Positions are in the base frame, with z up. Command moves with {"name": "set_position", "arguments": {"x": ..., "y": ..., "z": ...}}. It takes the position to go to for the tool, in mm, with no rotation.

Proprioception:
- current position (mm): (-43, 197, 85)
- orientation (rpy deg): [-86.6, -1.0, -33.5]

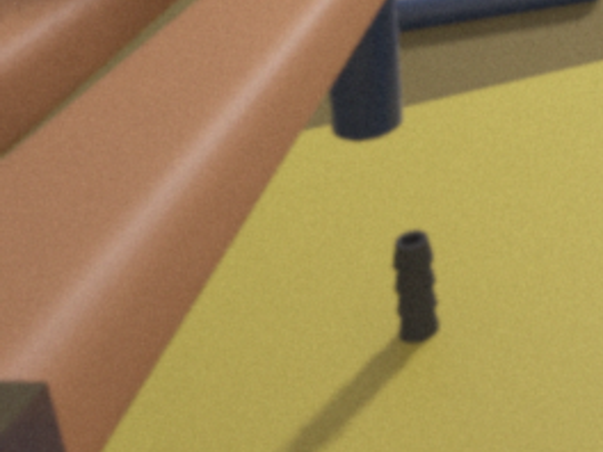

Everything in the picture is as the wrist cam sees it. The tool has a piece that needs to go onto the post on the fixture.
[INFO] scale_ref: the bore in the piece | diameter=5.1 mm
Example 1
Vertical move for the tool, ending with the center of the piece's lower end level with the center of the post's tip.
{"name": "set_position", "arguments": {"x": -43, "y": 197, "z": 66}}
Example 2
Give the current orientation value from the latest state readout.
[-86.6, -1.0, -33.5]
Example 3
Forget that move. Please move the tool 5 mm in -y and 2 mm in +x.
{"name": "set_position", "arguments": {"x": -41, "y": 192, "z": 85}}
